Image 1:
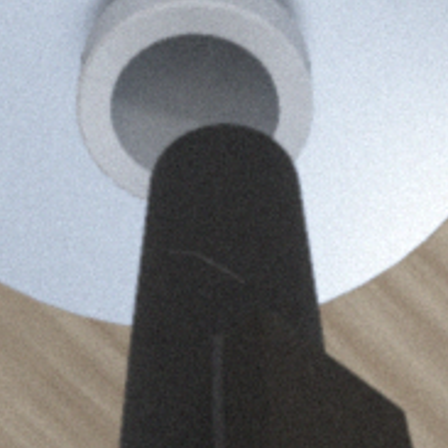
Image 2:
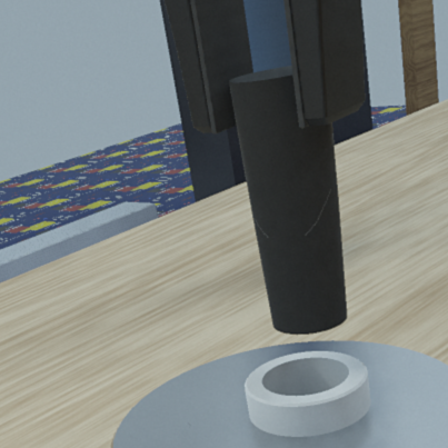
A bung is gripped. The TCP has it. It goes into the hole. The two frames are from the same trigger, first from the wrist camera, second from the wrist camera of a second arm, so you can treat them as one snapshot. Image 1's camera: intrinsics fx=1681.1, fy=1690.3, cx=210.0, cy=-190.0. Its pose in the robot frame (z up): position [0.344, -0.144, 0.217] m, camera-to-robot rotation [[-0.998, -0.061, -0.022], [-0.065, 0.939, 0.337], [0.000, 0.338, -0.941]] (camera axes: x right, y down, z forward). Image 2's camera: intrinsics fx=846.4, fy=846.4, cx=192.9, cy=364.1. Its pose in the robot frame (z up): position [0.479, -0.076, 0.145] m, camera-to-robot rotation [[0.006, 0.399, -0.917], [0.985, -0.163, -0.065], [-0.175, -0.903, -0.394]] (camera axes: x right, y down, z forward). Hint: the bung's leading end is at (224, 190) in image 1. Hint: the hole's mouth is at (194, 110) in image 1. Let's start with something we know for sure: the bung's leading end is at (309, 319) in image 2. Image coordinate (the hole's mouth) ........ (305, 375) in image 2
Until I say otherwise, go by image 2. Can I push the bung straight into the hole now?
Not yet. Shift the bung 2 mm to the left and 3 mm nearer to the camera. Then guide it straight in.
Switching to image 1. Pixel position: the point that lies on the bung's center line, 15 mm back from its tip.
(226, 295)
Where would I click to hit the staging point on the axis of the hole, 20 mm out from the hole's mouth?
(192, 235)
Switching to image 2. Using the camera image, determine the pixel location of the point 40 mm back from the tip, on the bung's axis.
(279, 88)
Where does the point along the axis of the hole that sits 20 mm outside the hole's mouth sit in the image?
(290, 270)
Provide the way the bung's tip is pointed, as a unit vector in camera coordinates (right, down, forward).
[0.17, 0.90, 0.39]
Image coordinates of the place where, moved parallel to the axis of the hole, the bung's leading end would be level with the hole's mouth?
(316, 367)
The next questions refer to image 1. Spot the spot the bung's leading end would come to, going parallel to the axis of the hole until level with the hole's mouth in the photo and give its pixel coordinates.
(223, 134)
